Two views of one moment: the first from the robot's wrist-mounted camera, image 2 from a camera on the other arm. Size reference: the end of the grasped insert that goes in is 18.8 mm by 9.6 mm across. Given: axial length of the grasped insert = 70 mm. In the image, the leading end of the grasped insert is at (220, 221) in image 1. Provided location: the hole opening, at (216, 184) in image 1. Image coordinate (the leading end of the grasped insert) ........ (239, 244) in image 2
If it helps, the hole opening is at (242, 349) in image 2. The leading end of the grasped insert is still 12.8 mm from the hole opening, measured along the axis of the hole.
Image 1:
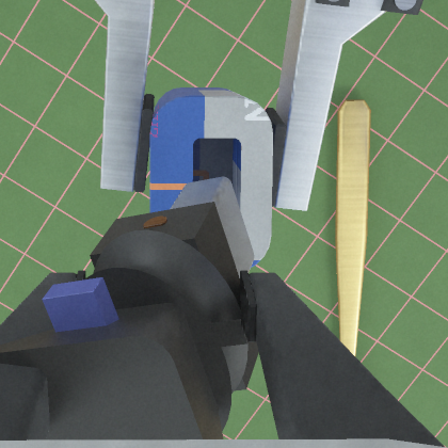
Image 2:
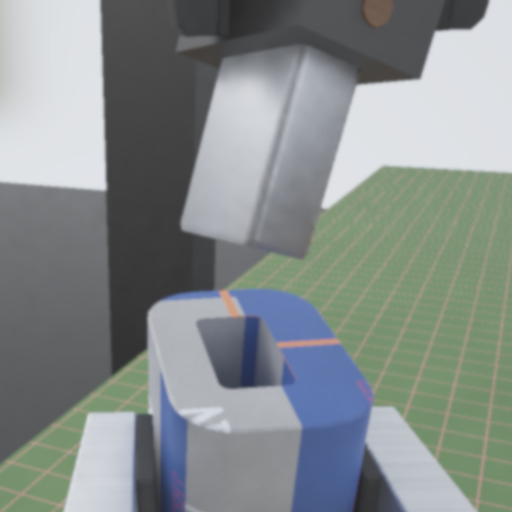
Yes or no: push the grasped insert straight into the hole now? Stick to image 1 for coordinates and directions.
No. Tilt the grasped insert's back end 17° right and 18° toward the top of the picture, pivoting on its tip. Twist it 16° clockwise, as seen from its back end. Move the grasped insert 0.5 cm toward the top of the picture. Then slide it straight in.
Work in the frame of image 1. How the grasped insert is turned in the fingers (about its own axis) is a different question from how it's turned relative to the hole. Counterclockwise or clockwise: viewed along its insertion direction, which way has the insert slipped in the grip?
It has slipped counterclockwise in the grip.
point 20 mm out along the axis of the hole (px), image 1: (223, 198)
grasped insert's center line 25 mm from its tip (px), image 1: (186, 288)
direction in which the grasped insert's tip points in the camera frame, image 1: [0.27, -0.42, 0.87]
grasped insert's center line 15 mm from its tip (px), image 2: (270, 128)
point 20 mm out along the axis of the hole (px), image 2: (253, 205)
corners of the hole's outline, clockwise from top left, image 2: (193, 318), (260, 314), (299, 384), (220, 390)
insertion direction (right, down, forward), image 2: [0.01, 0.85, 0.53]
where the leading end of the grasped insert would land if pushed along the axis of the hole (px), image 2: (233, 330)
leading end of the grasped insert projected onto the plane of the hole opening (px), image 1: (216, 210)
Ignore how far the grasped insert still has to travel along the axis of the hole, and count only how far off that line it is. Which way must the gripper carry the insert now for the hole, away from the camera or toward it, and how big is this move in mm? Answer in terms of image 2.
Toward the camera, 5 mm.
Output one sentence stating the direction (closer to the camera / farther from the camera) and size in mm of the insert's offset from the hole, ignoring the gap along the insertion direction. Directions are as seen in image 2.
The insert is 5 mm farther from the camera.
